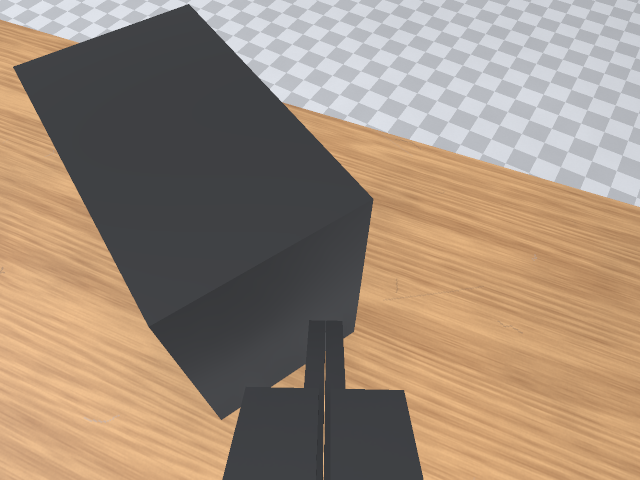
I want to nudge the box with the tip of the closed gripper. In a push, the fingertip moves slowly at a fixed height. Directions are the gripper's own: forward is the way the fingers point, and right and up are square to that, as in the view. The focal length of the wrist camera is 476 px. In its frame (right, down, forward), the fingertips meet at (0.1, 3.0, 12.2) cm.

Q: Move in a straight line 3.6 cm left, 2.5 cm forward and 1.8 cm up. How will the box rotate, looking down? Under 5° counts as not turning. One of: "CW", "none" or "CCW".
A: CW

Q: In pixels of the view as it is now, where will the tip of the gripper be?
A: (204, 252)
